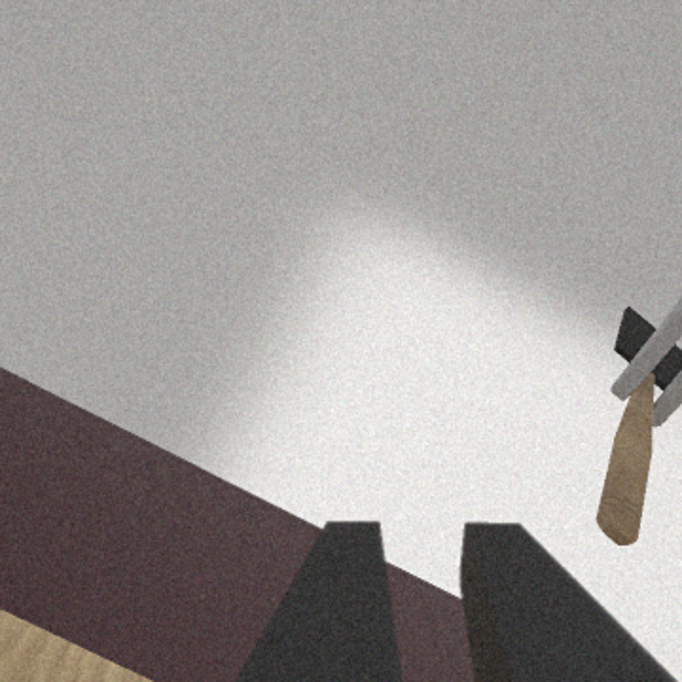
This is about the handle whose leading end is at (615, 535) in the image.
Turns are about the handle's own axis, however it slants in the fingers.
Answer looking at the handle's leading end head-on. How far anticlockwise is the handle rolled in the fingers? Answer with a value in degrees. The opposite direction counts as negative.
0
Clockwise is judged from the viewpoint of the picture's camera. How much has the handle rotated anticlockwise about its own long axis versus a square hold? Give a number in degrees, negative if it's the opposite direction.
0
